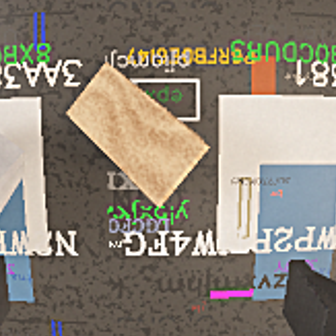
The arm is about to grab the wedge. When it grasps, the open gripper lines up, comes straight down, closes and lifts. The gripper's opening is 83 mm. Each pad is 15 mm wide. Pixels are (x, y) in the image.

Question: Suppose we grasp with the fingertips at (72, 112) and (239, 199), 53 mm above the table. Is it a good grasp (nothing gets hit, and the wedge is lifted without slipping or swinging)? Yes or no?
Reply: No
